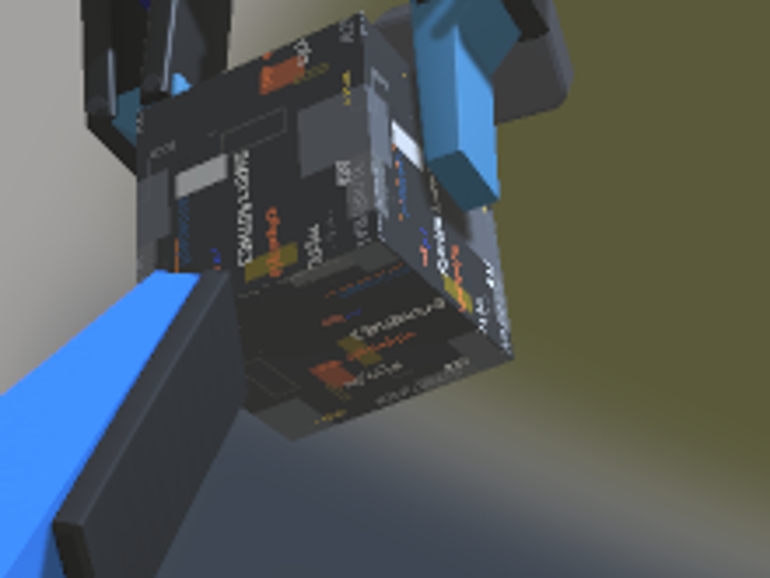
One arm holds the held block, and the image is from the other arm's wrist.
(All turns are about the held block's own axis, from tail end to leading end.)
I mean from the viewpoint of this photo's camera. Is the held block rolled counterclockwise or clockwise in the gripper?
counterclockwise
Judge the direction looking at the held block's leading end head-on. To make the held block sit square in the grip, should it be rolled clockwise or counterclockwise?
clockwise
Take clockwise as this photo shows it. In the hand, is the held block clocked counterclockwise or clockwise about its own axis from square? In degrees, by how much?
counterclockwise, 5°
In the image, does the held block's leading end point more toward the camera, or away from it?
toward
